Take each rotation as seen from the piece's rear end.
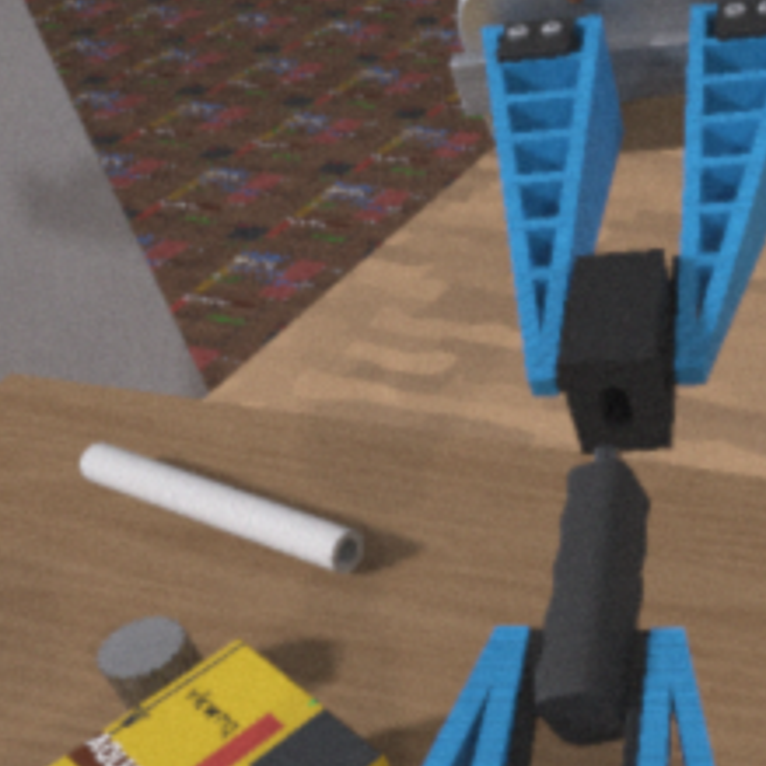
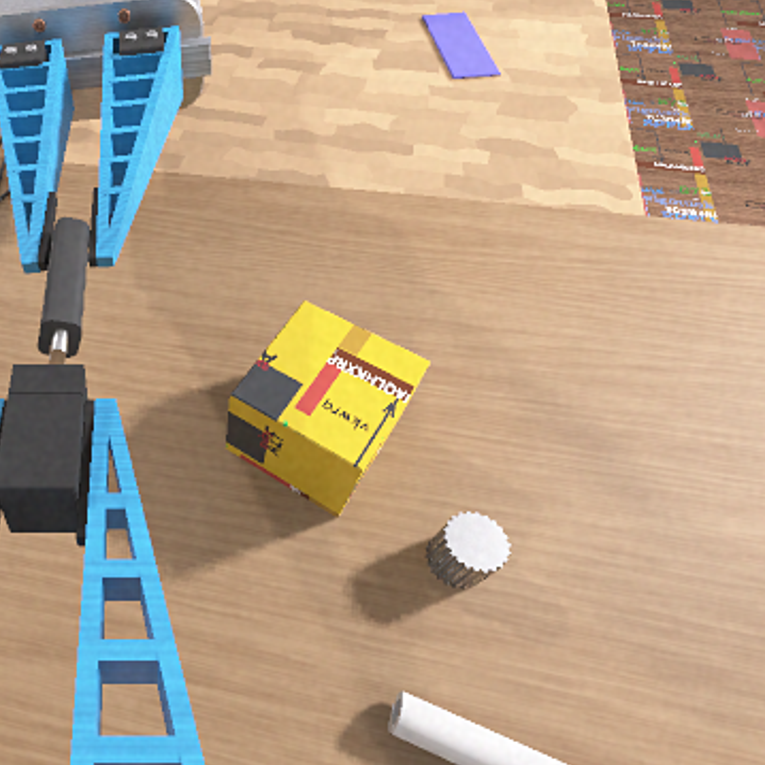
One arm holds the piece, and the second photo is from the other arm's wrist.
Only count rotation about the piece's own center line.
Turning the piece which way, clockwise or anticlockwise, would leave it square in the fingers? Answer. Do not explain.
Clockwise
